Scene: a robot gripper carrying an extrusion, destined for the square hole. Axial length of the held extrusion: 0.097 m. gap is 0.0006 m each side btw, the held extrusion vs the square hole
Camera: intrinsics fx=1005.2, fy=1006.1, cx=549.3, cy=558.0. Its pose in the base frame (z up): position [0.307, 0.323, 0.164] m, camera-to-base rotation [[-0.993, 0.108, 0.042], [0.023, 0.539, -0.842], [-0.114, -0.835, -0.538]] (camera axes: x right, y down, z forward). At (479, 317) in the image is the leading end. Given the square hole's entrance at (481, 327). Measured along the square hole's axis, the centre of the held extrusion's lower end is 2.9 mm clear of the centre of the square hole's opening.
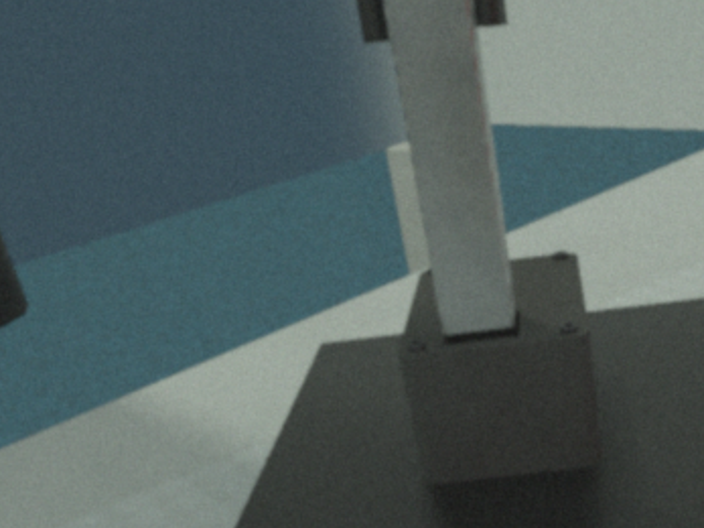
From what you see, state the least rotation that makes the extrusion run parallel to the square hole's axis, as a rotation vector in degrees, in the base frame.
[1, 0, 0]
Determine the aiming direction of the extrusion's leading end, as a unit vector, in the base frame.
[0.00, -0.01, -1.00]
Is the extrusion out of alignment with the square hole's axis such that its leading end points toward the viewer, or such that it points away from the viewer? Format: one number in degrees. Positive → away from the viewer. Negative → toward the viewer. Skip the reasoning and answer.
+1
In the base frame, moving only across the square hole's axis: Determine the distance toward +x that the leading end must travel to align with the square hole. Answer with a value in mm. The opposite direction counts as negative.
0
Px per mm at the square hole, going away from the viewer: 1.2
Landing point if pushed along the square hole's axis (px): (481, 327)
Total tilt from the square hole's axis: 1 degree
